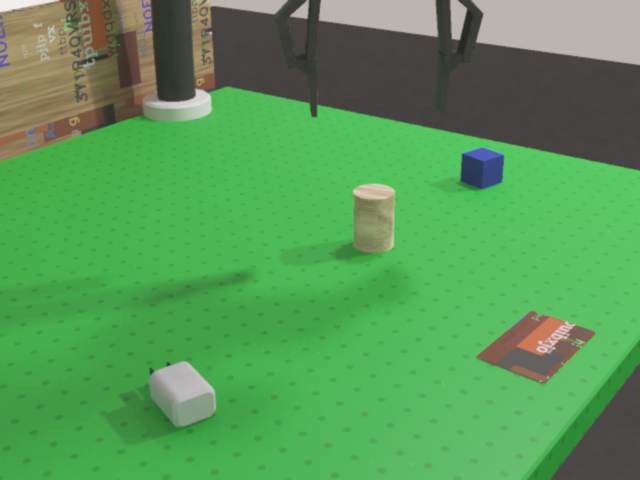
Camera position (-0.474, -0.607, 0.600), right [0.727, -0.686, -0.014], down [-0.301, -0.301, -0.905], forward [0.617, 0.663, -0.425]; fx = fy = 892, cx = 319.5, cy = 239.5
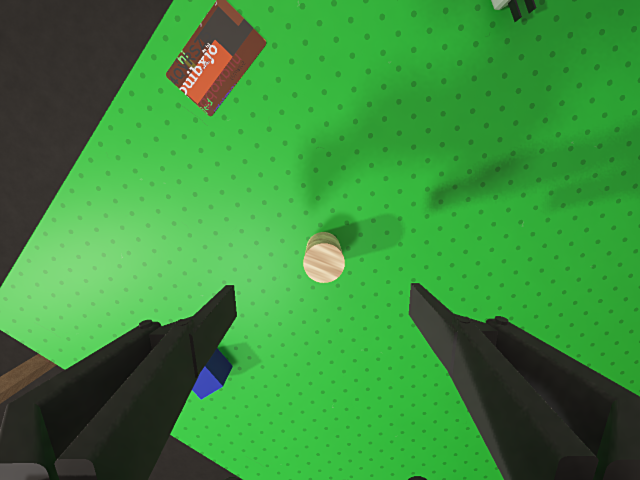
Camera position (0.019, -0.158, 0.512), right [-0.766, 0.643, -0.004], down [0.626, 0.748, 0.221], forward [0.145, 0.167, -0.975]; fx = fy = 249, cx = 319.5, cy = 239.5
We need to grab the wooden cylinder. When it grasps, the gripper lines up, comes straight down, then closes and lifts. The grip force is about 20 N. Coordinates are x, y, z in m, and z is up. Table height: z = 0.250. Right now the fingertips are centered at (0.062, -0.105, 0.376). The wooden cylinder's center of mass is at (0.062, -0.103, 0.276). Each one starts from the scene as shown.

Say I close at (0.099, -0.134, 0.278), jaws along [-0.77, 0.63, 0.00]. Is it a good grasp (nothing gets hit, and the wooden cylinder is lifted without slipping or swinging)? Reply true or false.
false

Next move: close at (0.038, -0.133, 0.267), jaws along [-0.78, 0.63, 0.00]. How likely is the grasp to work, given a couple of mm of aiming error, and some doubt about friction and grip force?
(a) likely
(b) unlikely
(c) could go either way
b

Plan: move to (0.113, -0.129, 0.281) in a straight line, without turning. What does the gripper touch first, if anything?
The wooden cylinder

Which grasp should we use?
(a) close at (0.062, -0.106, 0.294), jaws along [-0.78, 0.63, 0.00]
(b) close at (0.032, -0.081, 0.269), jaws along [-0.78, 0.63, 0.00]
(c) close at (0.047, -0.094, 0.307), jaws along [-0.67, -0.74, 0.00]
(a)

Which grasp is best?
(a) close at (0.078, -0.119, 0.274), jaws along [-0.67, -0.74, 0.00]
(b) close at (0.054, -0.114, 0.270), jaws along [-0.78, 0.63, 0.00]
(b)
